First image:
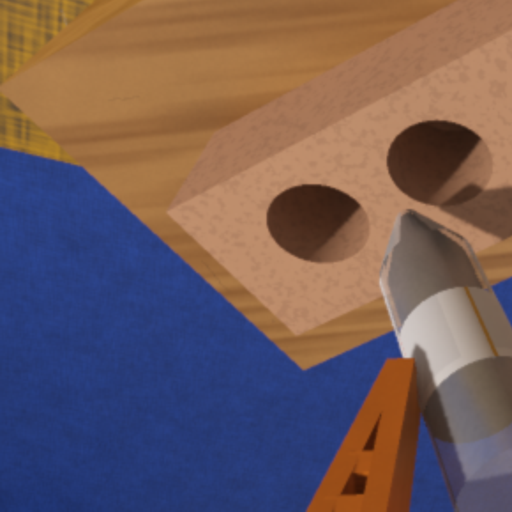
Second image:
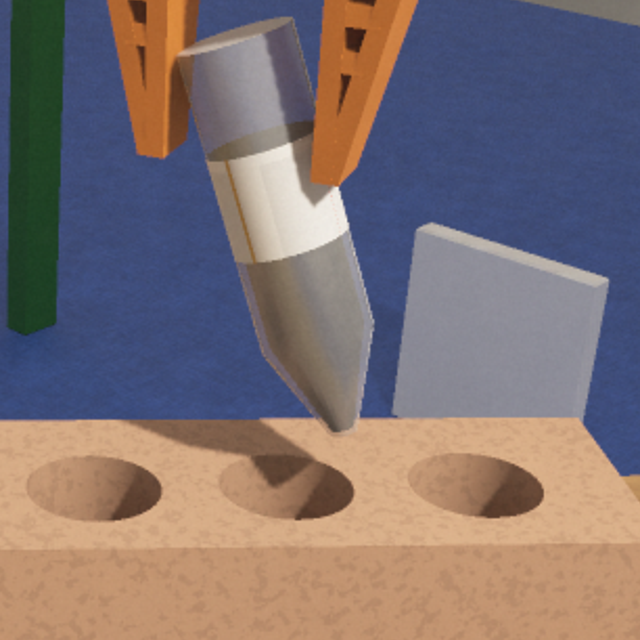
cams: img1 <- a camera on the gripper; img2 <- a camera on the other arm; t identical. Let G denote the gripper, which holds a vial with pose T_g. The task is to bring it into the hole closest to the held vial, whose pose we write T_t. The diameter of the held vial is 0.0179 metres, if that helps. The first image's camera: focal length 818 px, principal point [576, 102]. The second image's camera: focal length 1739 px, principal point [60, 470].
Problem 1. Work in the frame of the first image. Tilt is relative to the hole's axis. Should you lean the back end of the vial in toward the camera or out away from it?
away

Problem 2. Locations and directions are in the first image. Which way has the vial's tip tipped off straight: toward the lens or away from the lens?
Away from the lens, by 6°.

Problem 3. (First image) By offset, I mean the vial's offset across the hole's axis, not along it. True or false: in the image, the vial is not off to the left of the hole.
False

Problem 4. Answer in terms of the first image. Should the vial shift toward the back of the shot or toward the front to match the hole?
Toward the front

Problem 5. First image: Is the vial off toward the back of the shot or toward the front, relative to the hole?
Toward the back

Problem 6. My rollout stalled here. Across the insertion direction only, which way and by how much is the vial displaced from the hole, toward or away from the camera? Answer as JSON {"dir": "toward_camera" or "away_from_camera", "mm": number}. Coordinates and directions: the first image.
{"dir": "away_from_camera", "mm": 8.6}

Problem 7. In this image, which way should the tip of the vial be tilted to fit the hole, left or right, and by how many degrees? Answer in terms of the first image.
Right, 20 degrees
